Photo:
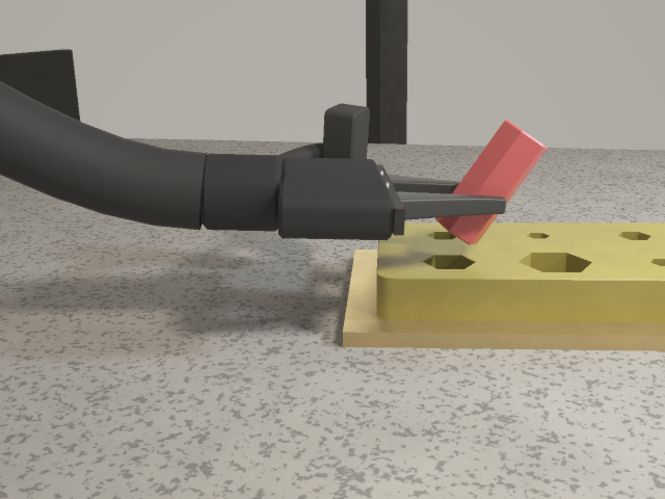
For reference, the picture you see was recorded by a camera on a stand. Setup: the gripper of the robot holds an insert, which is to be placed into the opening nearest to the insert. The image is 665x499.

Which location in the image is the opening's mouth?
[449, 261]
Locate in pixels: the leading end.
[455, 232]
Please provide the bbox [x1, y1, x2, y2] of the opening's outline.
[424, 254, 473, 268]
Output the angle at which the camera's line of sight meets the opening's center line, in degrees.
72
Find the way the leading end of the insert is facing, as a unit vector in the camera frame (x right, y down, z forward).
[-0.54, 0.80, 0.26]
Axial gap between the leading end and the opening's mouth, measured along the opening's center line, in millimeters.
19 mm
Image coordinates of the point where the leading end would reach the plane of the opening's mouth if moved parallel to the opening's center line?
[454, 261]
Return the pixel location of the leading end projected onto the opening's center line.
[449, 232]
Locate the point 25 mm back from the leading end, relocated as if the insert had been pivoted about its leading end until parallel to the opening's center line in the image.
[456, 192]
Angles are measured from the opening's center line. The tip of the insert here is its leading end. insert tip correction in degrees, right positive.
34
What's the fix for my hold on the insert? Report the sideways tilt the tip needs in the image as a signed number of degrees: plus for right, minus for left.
34°
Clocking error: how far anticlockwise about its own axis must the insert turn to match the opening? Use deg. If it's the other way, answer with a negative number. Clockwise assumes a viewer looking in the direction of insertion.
-6
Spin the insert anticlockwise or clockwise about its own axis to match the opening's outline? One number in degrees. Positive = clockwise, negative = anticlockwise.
+6
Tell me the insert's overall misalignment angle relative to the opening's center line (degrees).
34
